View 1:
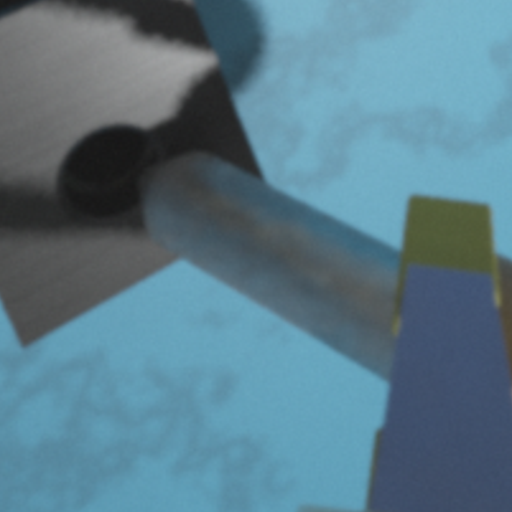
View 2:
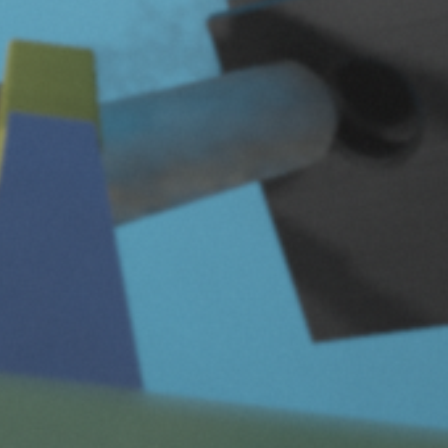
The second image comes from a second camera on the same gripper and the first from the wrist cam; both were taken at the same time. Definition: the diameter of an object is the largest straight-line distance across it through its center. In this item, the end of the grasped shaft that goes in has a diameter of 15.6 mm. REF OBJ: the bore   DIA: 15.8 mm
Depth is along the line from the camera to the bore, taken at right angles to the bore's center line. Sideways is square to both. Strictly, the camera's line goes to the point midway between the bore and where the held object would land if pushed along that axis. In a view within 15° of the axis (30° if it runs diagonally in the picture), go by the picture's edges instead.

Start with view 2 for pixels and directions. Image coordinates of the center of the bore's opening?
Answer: (368, 112)
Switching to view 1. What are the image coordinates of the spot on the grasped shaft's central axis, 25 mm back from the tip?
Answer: (247, 233)
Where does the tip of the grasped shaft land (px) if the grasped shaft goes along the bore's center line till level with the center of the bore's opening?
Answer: (148, 176)
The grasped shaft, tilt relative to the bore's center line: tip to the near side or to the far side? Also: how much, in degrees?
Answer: 12° to the near side
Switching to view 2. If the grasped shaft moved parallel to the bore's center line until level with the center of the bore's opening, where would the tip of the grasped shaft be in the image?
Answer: (332, 99)
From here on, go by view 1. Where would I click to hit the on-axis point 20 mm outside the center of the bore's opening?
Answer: (127, 229)
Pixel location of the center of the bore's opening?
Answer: (112, 175)
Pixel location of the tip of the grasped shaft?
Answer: (149, 179)
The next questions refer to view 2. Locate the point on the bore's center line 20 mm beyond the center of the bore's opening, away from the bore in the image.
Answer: (349, 164)
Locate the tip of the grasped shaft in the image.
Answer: (331, 102)
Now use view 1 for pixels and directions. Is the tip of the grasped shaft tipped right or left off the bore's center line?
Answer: left
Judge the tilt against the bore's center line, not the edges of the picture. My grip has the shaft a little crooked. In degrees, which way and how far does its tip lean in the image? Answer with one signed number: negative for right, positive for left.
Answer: 27°
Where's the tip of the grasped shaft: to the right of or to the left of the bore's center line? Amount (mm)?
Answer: 5 mm right
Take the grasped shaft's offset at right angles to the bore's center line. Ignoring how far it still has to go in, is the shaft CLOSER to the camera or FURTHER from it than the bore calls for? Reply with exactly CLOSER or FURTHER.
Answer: FURTHER
